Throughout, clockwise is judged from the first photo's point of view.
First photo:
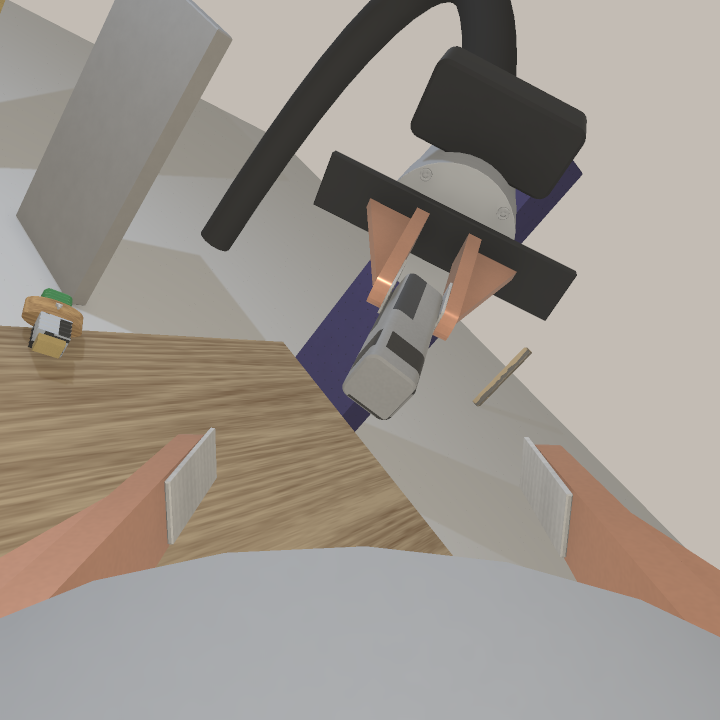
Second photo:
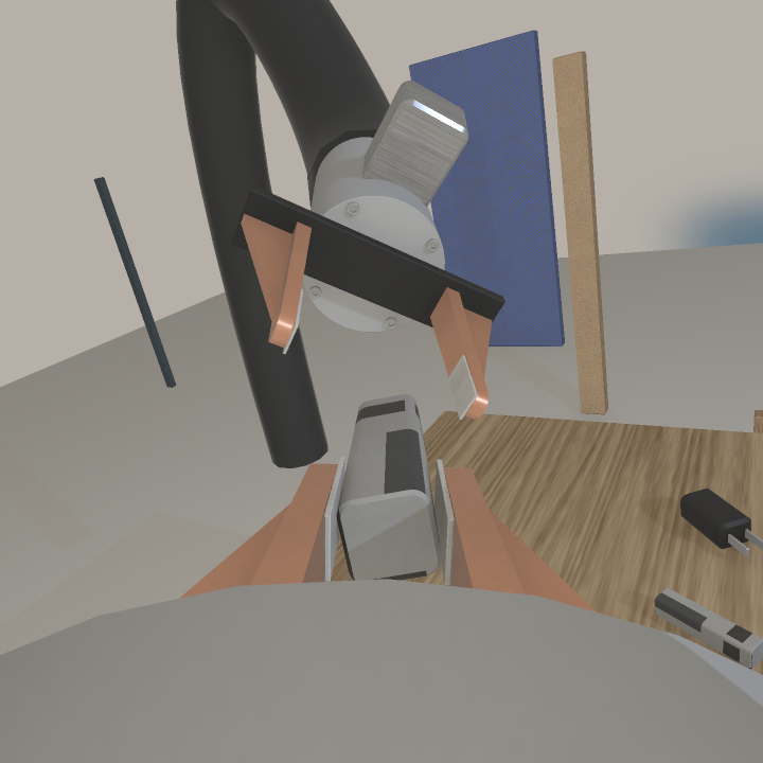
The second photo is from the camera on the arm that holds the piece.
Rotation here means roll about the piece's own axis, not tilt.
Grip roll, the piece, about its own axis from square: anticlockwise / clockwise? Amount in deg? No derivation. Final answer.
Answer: 12 degrees clockwise
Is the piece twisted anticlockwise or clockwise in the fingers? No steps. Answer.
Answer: clockwise
